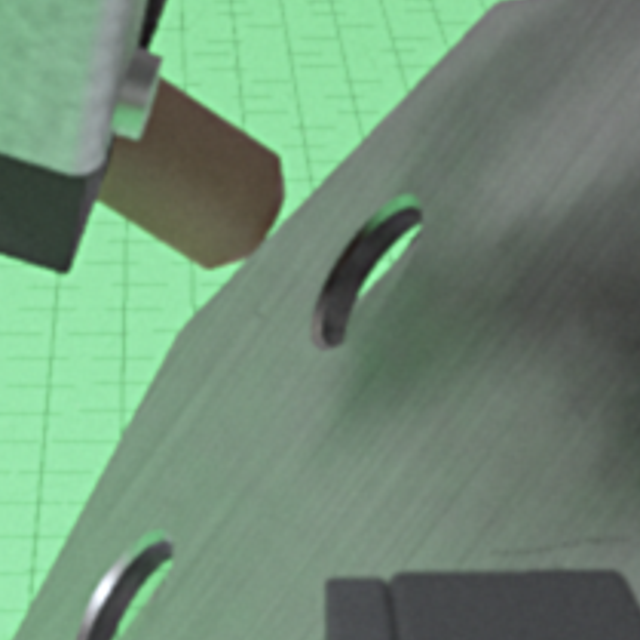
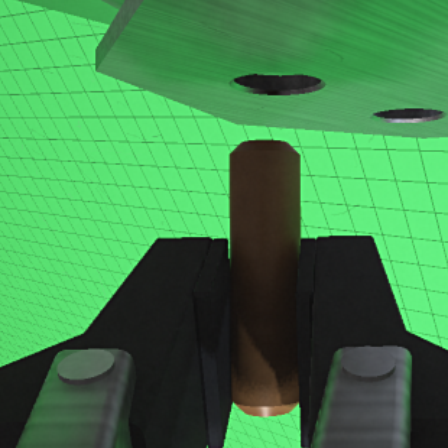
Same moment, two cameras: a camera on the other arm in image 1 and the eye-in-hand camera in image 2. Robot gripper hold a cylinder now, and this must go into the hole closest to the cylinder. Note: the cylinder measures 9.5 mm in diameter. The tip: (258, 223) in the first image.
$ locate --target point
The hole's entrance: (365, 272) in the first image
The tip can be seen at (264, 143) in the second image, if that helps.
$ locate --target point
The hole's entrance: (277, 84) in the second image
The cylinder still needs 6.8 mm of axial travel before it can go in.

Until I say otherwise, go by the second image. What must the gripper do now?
Shift the cylinder 1.8 mm to the right and 4.4 mm nearer to the camera. Then guide it straight in.
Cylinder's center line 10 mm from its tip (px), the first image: (141, 146)
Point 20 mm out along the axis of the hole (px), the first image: (127, 116)
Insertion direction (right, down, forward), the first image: [0.80, 0.48, 0.36]
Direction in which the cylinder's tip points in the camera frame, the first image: [0.80, 0.47, 0.36]
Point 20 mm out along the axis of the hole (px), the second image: (279, 242)
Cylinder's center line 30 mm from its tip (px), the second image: (267, 369)
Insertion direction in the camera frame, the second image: [-0.01, -1.00, 0.03]
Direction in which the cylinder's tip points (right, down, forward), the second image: [-0.01, -1.00, 0.02]
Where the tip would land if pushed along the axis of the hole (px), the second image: (264, 92)
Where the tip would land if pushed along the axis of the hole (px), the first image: (336, 273)
